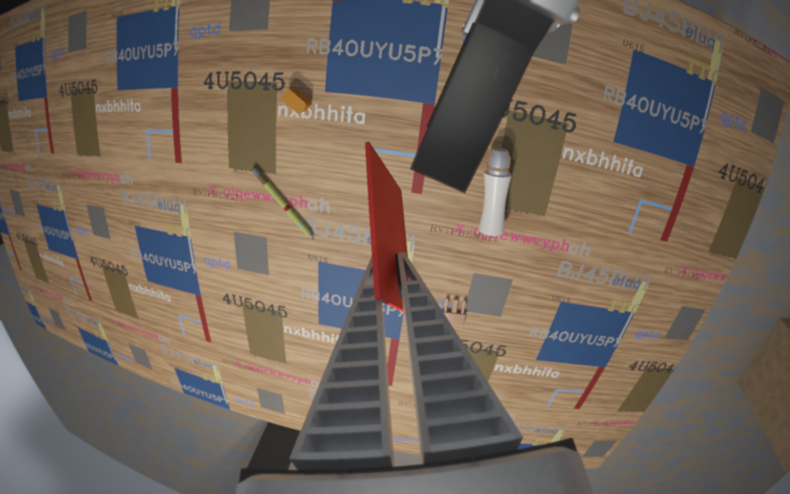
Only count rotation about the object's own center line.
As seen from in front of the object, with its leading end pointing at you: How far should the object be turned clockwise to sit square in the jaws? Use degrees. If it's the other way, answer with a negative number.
-16
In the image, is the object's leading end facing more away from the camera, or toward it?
away
